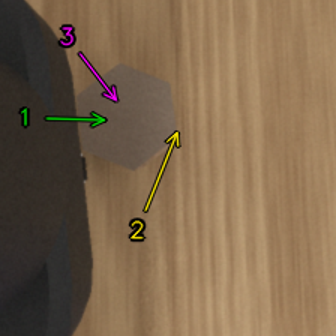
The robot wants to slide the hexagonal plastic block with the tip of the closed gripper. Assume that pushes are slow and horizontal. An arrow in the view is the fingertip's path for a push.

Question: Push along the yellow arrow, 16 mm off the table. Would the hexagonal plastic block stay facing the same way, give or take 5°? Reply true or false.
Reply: false
